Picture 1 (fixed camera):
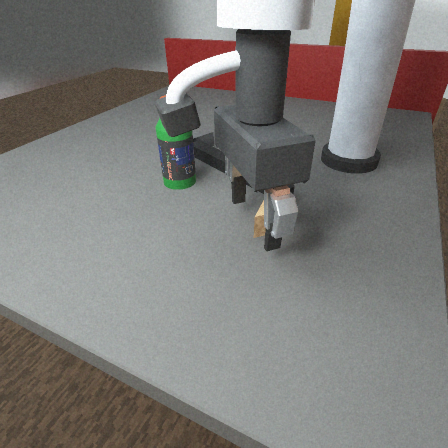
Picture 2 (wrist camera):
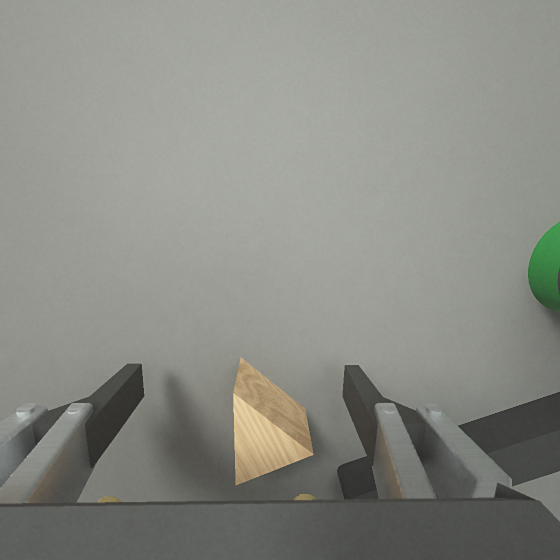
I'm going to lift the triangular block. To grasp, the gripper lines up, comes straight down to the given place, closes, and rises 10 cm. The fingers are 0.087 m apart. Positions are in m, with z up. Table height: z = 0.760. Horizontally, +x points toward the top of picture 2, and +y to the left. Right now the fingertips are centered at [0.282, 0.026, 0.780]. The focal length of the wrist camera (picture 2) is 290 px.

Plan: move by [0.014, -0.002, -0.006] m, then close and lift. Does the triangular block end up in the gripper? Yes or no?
No
